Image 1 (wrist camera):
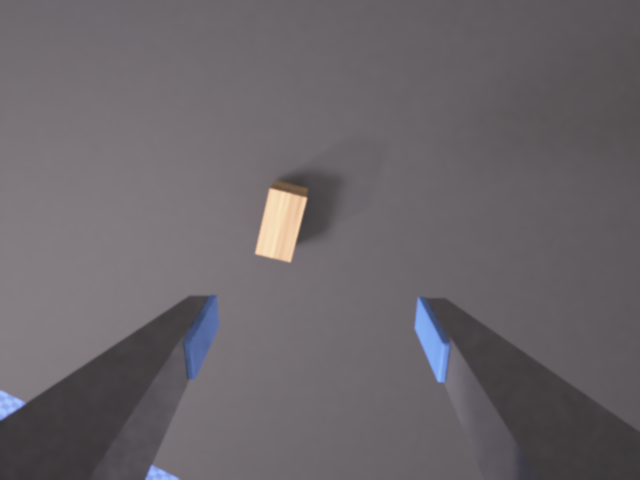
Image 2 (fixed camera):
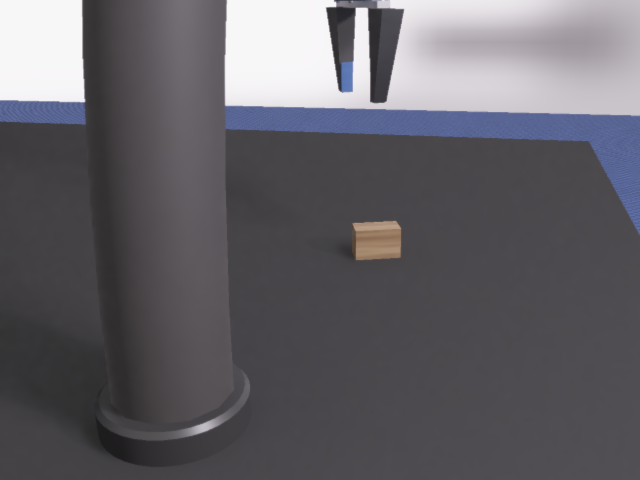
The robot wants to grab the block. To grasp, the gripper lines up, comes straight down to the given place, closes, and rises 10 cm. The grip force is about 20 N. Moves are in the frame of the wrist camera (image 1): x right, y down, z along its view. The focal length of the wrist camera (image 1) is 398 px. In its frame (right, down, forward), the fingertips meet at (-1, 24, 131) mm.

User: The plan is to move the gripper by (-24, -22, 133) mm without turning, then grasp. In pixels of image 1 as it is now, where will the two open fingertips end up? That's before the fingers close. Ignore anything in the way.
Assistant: (233, 241) and (331, 242)

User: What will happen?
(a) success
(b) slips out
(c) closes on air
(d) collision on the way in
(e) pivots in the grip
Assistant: a

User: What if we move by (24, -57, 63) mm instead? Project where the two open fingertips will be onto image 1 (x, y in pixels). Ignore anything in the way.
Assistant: (300, 170) and (433, 171)

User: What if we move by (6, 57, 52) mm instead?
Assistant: (260, 413) and (401, 414)

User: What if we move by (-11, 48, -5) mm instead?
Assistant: (178, 465) and (384, 467)

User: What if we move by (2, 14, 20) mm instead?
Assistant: (237, 337) and (409, 339)

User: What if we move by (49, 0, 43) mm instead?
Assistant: (356, 293) and (505, 294)

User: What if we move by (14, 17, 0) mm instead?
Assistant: (259, 361) and (457, 362)

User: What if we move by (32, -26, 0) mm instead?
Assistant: (317, 232) and (514, 234)

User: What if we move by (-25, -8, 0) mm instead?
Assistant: (142, 286) and (340, 288)
